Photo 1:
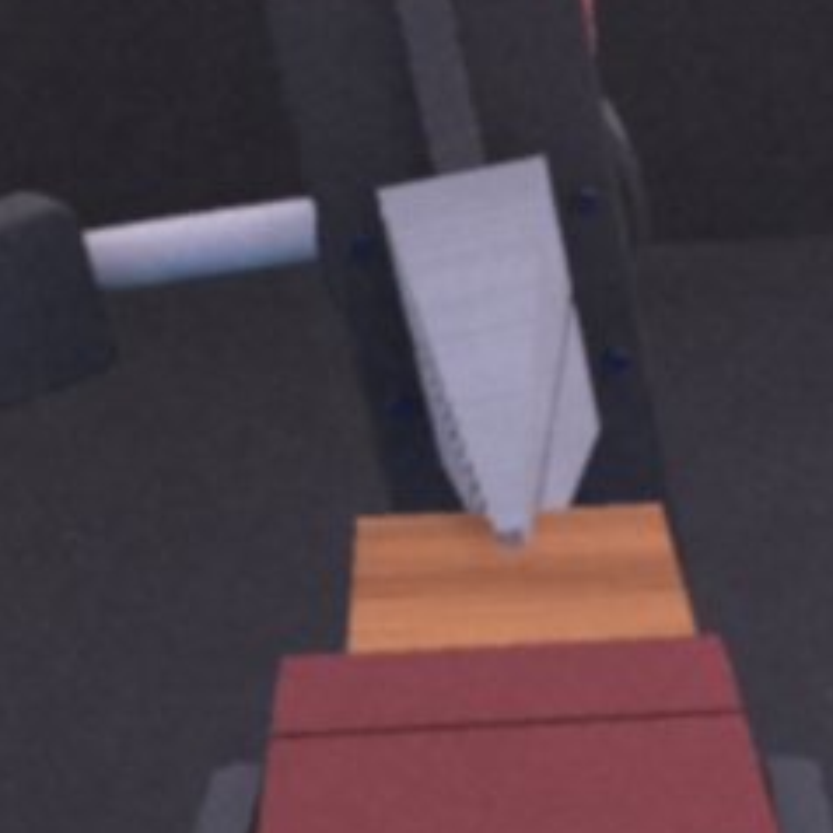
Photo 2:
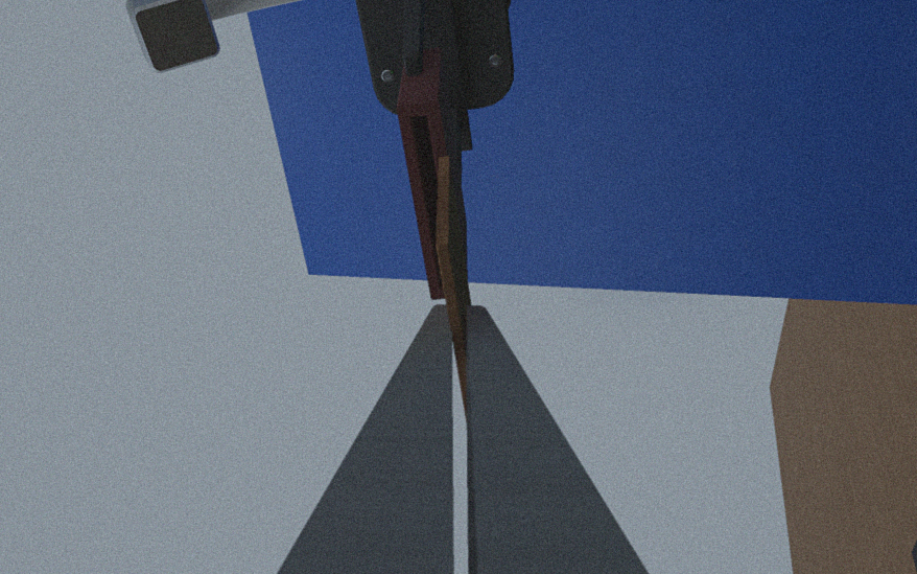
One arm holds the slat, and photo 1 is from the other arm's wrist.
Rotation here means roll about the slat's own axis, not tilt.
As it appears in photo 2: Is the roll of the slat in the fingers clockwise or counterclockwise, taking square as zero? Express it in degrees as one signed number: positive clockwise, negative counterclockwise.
-10

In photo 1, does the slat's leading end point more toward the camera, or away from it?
Toward

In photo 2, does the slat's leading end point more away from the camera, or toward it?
Away
